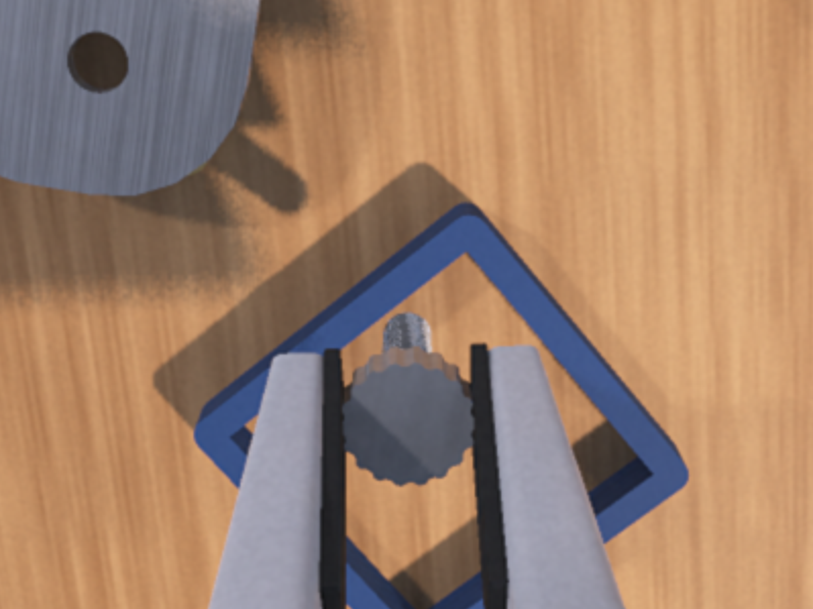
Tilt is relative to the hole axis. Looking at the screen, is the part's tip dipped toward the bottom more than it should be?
No

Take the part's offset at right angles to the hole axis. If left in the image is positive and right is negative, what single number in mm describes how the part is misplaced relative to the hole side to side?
-31 mm

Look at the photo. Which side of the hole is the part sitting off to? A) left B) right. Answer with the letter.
B

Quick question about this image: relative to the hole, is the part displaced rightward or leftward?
It's displaced rightward.

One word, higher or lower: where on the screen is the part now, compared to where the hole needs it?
lower

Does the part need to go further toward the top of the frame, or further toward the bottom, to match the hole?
Further toward the top
